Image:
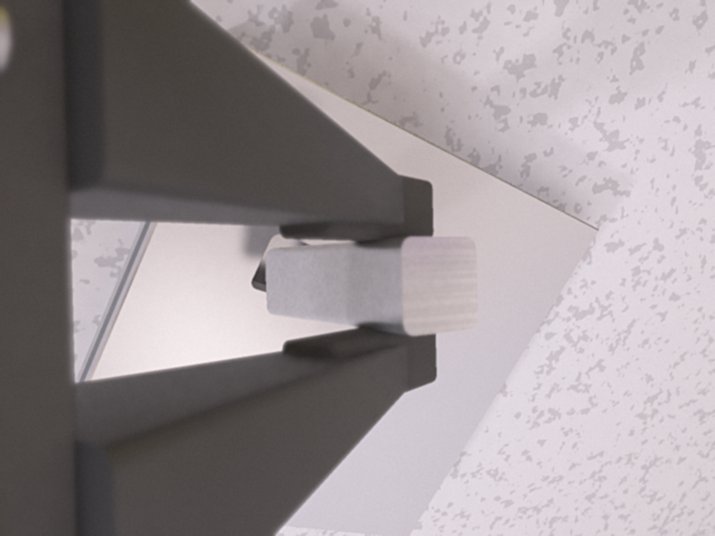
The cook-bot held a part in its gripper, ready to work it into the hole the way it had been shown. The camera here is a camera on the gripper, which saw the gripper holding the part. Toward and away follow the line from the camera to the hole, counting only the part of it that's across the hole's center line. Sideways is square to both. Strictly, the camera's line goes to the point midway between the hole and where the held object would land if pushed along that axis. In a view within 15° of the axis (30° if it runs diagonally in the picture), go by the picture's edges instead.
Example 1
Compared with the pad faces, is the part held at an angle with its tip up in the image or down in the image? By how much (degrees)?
0°
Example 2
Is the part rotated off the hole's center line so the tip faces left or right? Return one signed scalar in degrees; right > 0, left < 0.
-22
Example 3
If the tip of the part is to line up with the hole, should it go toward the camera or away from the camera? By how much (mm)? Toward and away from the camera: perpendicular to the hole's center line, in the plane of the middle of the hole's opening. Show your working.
Tip at [296, 280], hole at [289, 269]
Gap along the axis ≈ 10.1 mm
Pushed straight in, it lands at [284, 260]
Its miss has a component of 10.4 px toward the camera
Scale that way ≈ 4.15 px/mm
Offset = 10.4 / 4.15 = 2.5 mm
=> away, 2.5 mm
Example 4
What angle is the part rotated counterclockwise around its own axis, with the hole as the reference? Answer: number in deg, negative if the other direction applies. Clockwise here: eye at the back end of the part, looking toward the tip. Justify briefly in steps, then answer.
Across its tip, its midline runs from [295, 248] to [297, 313]
Matched to the hole, that would run from [305, 249] to [288, 312]
So it's rolled about 18° counterclockwise
=> 18
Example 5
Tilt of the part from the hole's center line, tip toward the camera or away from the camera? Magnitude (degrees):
away, 15°
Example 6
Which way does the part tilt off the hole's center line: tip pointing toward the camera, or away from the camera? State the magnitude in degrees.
away, 15°
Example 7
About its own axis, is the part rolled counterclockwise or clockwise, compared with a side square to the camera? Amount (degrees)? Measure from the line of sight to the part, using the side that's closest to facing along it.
counterclockwise, 3°
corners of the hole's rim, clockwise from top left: [274, 231], [329, 251], [303, 303], [248, 287]
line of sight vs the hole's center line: 29°
